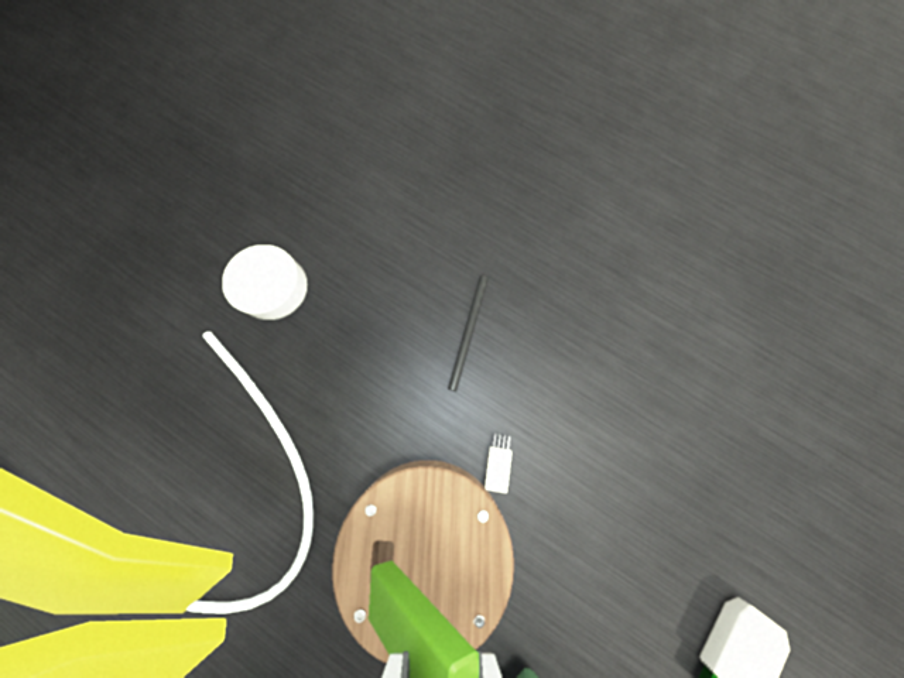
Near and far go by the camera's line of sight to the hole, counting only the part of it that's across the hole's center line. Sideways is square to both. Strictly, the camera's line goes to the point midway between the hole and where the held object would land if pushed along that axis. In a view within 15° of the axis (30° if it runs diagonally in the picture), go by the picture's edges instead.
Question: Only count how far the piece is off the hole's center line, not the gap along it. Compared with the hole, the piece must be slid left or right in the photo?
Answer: Left
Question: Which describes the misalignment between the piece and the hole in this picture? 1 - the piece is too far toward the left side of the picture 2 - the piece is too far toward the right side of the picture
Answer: 2
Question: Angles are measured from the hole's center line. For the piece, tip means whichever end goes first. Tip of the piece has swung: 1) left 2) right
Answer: 1
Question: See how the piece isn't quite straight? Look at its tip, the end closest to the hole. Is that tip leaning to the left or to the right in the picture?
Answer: Left
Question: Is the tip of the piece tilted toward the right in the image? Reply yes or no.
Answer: no
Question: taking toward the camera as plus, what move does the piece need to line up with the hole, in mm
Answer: -11 mm
